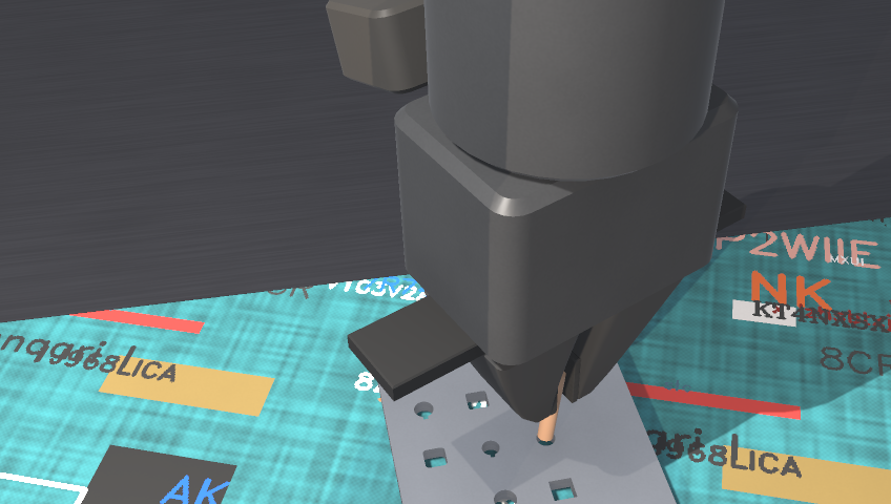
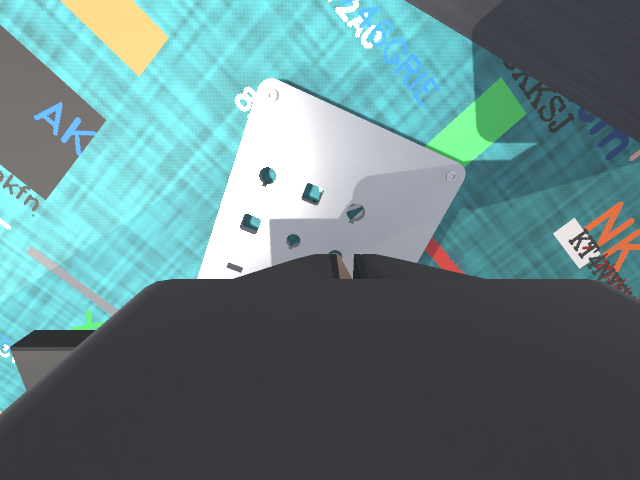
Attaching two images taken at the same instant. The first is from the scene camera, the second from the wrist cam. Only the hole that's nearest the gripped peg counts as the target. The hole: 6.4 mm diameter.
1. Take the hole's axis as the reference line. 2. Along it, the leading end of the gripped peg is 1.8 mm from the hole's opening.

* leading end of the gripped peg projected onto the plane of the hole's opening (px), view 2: [334, 257]
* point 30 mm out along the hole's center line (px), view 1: [548, 378]
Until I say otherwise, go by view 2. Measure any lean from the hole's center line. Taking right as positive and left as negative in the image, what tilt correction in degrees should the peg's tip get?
7.7°
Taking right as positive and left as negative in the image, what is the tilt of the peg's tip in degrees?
-7.7°
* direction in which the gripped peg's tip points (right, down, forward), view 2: [-0.13, -0.32, 0.94]
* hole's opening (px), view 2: [334, 257]
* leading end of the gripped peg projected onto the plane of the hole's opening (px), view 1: [545, 438]
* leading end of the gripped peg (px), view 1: [545, 435]
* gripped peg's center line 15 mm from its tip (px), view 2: [341, 273]
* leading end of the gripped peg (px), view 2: [334, 258]
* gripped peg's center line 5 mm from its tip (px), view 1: [547, 424]
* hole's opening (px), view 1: [545, 438]
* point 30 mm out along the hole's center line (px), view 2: [338, 291]
